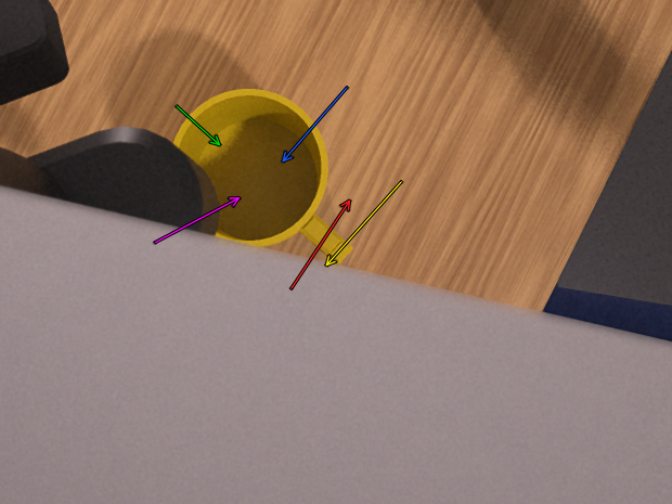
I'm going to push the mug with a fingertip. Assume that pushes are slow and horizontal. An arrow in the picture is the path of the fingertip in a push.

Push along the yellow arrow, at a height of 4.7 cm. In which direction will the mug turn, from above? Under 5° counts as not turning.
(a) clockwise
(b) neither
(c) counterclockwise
a
